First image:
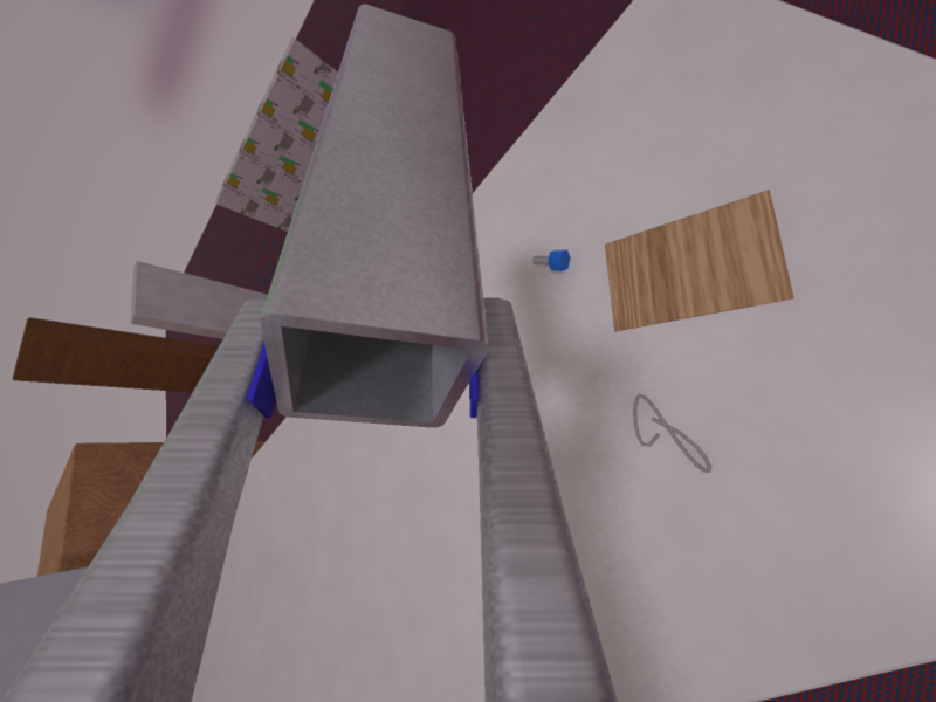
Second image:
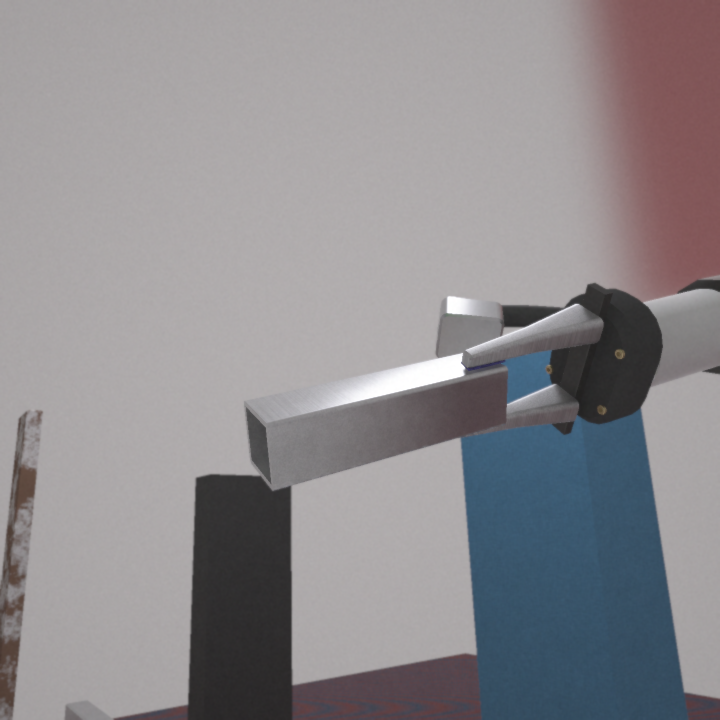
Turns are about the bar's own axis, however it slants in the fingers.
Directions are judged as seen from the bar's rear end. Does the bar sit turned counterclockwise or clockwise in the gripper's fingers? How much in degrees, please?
15° clockwise
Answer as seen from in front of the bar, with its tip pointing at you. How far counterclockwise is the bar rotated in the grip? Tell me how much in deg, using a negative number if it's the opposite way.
15
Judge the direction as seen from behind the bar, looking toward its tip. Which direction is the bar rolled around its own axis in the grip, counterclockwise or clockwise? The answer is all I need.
clockwise
